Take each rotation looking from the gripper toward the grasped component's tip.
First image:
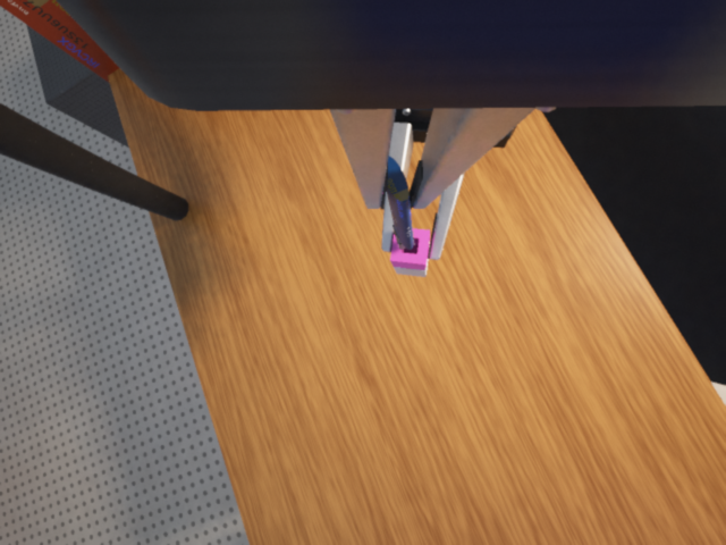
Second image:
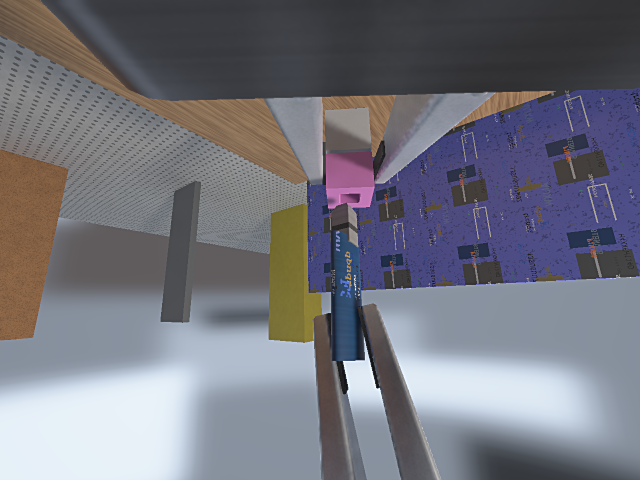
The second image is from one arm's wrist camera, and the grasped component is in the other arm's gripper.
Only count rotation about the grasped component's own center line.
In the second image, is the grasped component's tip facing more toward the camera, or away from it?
away
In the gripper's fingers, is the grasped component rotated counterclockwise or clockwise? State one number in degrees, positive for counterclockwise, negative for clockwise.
18.4
